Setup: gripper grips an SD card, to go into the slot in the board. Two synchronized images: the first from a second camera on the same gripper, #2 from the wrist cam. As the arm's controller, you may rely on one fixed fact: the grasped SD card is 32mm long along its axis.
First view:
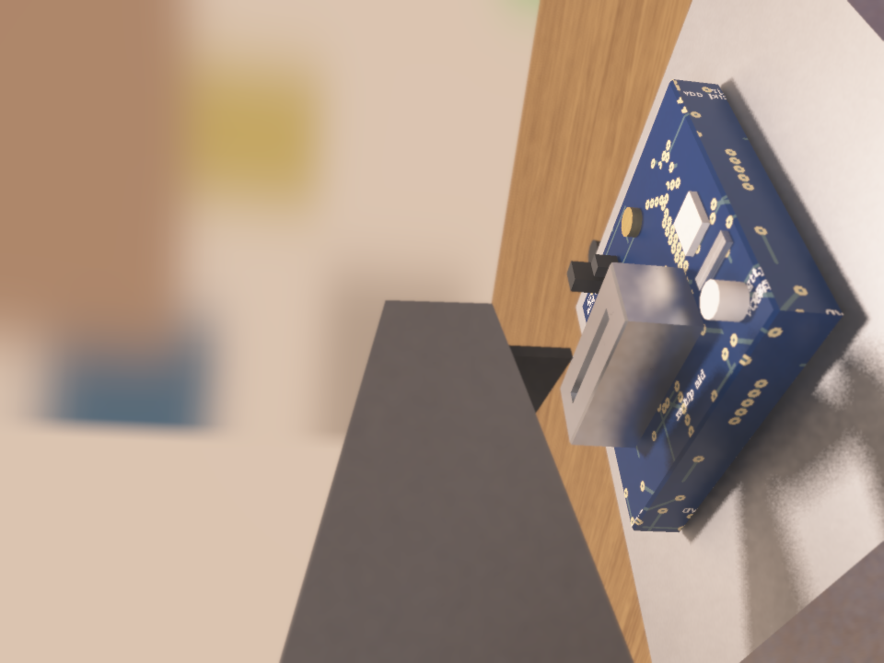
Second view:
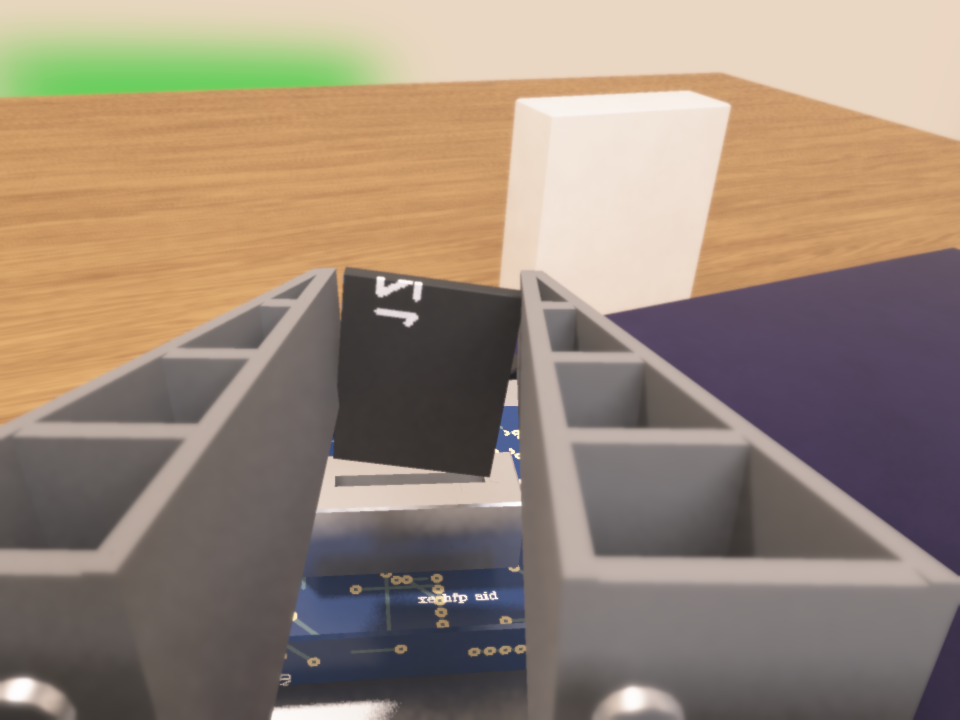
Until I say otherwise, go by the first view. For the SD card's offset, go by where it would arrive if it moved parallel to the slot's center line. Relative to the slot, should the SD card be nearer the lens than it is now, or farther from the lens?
Farther
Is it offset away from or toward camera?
Toward
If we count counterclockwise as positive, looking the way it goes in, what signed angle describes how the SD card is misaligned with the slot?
-8.6°
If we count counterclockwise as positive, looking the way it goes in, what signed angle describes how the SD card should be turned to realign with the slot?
8.6°
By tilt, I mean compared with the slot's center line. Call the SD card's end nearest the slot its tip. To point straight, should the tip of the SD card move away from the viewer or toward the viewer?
toward
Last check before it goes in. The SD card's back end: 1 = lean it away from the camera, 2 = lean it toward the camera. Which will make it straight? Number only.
1
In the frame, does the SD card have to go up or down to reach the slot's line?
It has to go up in the frame.
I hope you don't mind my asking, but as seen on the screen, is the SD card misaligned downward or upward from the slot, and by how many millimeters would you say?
Downward, 6 mm
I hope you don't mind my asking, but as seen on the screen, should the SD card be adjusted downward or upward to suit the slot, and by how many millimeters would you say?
Upward, 6 mm
